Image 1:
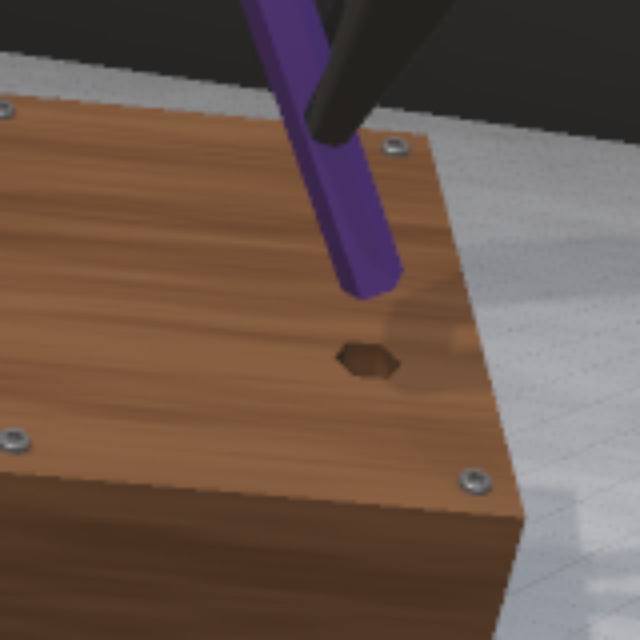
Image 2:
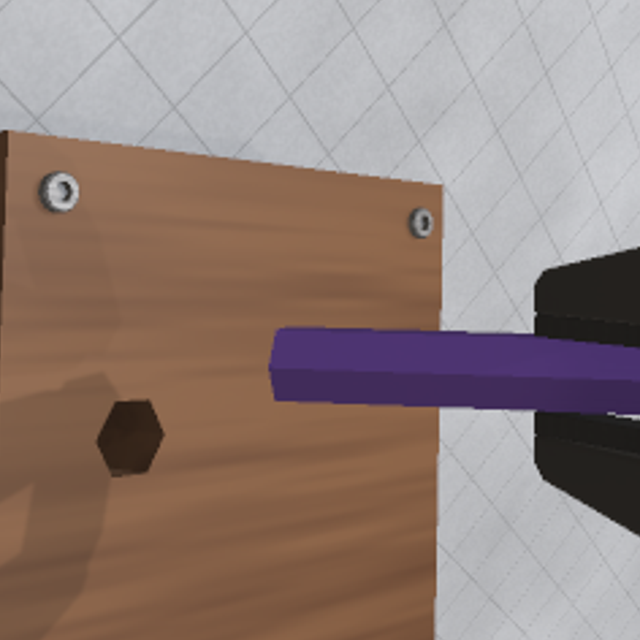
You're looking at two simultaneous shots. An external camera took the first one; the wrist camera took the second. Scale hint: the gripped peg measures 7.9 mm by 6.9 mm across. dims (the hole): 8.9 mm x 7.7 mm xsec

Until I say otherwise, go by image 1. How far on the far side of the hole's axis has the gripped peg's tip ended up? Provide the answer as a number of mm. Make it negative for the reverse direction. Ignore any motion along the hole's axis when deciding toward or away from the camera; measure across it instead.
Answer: -9
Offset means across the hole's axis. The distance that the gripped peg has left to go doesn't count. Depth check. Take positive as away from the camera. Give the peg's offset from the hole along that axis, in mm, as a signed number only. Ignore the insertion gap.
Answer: -9
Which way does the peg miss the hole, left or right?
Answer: left
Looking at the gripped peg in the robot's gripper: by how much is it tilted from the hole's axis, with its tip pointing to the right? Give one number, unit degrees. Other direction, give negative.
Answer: 26
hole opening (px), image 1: (367, 360)
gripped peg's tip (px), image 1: (372, 280)
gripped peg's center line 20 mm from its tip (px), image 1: (327, 149)
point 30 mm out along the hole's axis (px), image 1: (413, 161)
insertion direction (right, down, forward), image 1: [-0.12, 0.83, 0.54]
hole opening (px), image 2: (131, 437)
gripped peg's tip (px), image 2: (281, 363)
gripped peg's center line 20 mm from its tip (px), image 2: (483, 369)
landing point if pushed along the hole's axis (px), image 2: (162, 355)
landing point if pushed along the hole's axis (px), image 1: (346, 396)
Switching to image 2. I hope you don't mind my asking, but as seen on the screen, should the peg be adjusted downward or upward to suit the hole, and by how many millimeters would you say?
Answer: Downward, 9 mm
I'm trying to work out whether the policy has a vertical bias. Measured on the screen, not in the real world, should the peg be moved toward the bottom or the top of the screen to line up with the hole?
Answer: Bottom
